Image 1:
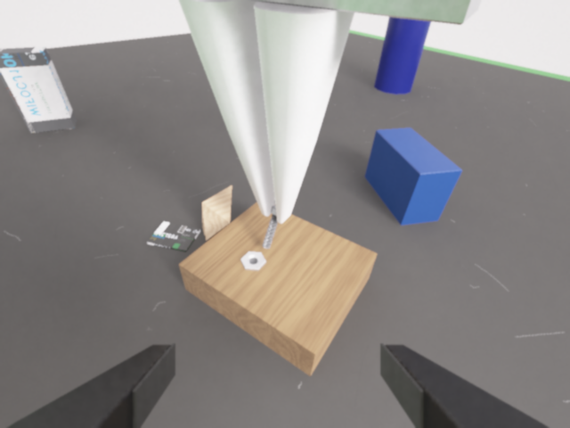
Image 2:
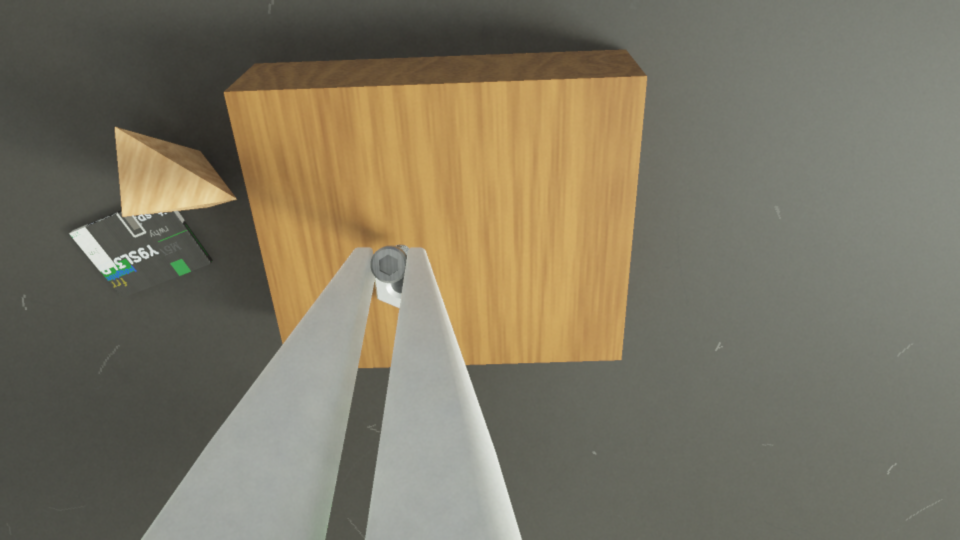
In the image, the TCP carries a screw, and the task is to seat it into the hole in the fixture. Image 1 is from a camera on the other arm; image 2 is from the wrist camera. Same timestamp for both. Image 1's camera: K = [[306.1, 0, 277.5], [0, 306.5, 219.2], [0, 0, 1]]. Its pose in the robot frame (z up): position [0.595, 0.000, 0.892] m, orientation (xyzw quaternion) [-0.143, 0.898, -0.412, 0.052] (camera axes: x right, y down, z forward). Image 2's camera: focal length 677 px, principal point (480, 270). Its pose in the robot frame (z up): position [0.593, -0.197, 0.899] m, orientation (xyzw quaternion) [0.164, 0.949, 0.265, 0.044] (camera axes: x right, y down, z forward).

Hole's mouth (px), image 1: (253, 259)
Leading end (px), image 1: (266, 246)
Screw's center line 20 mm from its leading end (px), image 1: (275, 217)
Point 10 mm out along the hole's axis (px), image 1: (252, 248)
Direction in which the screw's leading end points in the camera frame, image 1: [-0.29, 0.89, 0.34]
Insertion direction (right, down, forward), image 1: [-0.02, 0.76, 0.65]
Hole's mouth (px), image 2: (401, 286)
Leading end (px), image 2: (401, 254)
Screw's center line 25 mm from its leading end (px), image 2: (389, 264)
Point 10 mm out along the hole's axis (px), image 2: (397, 308)
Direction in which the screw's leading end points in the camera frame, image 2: [-0.02, -0.11, 0.99]
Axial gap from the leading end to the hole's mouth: 2.7 mm
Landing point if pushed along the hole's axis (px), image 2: (402, 248)
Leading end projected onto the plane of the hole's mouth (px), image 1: (266, 249)

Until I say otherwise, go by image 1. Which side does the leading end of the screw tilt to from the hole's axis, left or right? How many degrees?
Left, 16 degrees

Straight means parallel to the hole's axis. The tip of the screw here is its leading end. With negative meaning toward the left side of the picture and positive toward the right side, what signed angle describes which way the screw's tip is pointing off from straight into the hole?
-16°

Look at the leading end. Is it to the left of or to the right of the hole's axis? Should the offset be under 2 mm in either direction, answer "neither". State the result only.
Right

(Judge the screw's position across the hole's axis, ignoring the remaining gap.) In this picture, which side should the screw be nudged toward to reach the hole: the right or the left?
It should be nudged toward the left.

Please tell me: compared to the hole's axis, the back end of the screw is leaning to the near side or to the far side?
Far side

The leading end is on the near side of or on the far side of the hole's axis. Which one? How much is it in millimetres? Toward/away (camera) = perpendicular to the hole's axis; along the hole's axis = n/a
Far side, 7.9 mm

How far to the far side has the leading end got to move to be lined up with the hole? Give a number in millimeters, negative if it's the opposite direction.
-7.9

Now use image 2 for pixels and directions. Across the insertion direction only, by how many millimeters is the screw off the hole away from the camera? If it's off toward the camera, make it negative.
-11.1 mm
